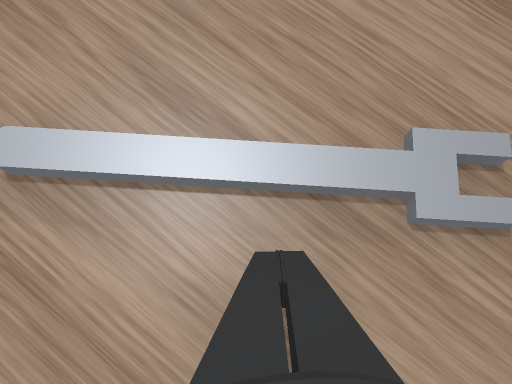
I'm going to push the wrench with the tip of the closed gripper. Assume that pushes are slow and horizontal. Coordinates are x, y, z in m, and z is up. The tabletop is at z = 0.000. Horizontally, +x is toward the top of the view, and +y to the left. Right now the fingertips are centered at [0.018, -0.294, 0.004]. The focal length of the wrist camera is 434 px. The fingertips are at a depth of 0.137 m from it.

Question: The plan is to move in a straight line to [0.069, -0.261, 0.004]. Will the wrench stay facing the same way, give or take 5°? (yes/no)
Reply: no

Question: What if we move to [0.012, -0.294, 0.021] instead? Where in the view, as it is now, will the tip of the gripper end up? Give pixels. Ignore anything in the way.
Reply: [282, 278]

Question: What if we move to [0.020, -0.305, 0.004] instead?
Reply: [311, 258]
